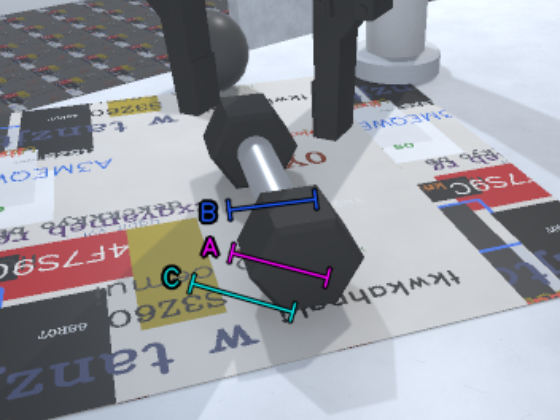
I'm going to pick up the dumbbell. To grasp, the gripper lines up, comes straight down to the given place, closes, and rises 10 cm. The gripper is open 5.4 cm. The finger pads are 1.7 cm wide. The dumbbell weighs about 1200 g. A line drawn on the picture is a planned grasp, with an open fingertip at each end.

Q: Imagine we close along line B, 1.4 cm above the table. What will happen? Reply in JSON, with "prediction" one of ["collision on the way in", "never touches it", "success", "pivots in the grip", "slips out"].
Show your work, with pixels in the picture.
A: Open fingertips: [229, 210] and [315, 199]
Way in: clear.
The fingers overlap it by 2.4 cm from their tips.
Width at the pads: 2.4 cm
Once gripped, the pads press on it head-on.
Weight: about 1200 g
Center of mass: [271, 187], 0.0 cm horizontally from the middle of where it's gripped
The pads can hold that.
Answer: {"prediction": "success"}
